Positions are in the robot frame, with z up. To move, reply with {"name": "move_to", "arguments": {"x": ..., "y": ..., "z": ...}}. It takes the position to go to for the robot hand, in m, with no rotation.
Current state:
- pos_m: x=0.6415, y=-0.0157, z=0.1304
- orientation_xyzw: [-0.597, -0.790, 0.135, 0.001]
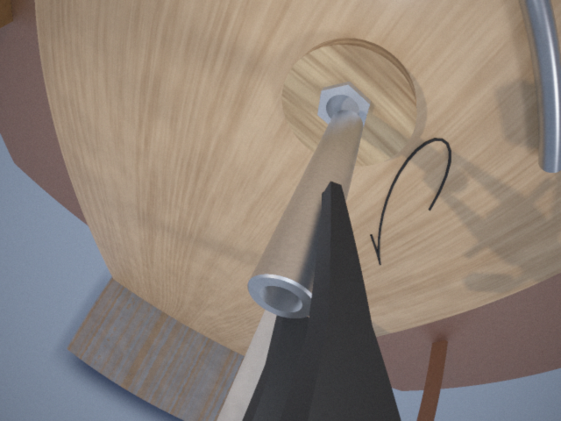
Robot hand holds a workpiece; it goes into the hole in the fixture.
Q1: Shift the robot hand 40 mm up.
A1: {"name": "move_to", "arguments": {"x": 0.6415, "y": -0.0157, "z": 0.1704}}
